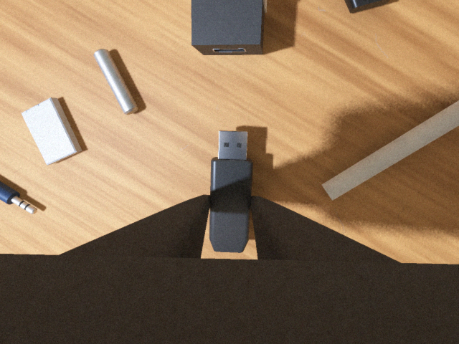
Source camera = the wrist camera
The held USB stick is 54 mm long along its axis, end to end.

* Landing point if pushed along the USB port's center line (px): (235, 50)
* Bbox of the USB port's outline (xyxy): [212, 48, 245, 51]
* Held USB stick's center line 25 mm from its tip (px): (231, 188)
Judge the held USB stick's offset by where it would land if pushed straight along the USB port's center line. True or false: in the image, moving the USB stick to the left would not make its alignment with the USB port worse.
True
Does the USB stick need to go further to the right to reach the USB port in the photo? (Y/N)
N
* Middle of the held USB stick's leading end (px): (233, 130)
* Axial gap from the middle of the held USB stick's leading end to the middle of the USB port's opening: 31.8 mm
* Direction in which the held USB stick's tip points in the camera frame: [0.04, -0.98, -0.20]
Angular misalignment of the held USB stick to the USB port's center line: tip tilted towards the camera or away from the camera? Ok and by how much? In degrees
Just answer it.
0.1° towards
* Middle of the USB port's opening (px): (229, 50)
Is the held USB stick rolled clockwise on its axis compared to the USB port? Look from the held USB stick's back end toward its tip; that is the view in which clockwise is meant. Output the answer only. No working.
Yes
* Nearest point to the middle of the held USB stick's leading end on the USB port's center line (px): (227, 130)
